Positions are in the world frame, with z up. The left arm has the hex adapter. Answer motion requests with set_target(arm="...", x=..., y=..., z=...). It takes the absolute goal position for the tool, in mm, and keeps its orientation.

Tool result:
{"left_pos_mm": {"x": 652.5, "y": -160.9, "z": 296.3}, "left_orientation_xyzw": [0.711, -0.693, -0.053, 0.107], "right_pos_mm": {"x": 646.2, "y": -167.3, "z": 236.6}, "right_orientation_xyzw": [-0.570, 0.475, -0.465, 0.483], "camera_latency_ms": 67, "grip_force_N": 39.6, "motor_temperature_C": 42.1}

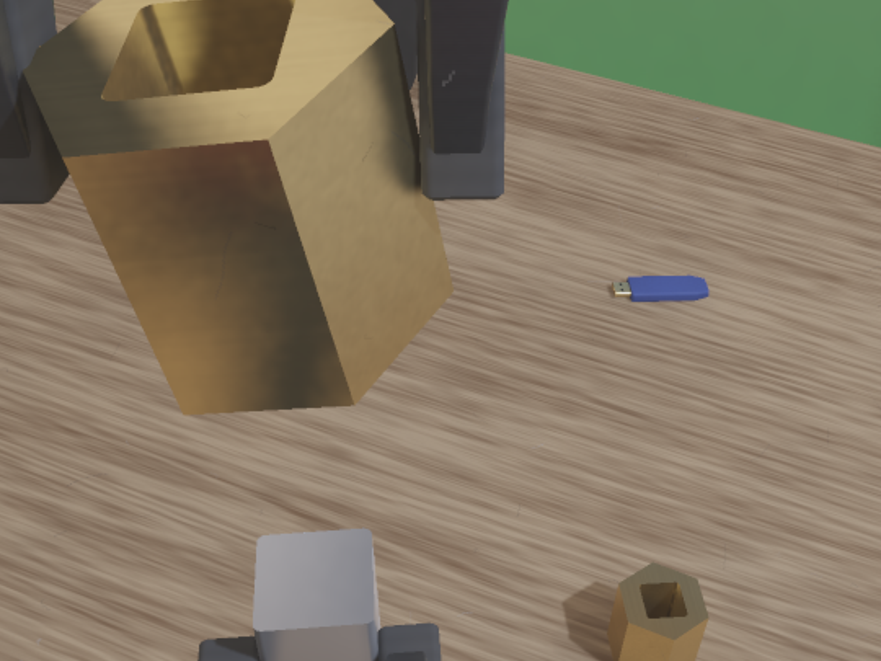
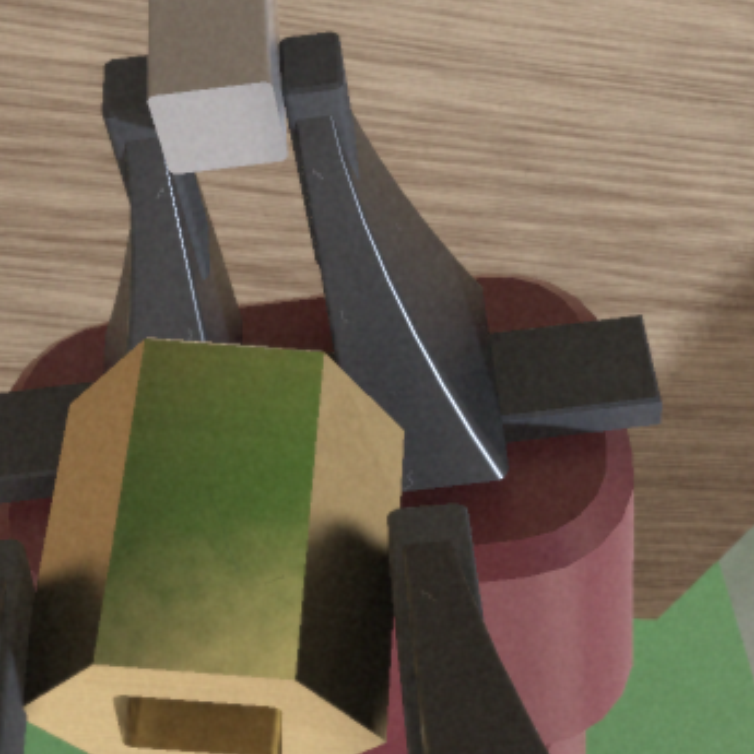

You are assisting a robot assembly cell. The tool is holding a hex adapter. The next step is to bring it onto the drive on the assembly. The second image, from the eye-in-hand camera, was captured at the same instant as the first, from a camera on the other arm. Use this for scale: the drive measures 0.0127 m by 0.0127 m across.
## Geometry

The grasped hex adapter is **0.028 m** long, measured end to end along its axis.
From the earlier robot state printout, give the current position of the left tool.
{"x": 652.5, "y": -160.9, "z": 296.3}
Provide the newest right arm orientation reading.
[-0.570, 0.475, -0.465, 0.483]
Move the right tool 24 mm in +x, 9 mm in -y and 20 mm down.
set_target(arm="right", x=670.2, y=-176.3, z=216.6)
